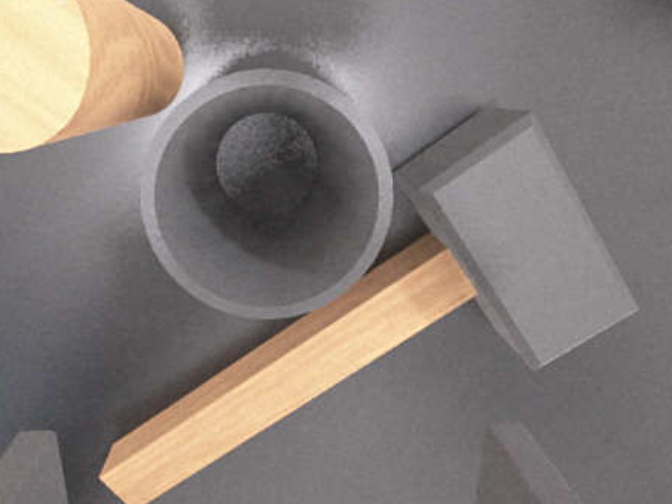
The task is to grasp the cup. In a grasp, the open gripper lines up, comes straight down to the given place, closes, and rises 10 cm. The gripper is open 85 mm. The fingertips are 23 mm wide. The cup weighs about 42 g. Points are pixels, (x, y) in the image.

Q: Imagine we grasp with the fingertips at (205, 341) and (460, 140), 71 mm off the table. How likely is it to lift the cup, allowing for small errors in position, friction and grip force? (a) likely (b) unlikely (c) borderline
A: c
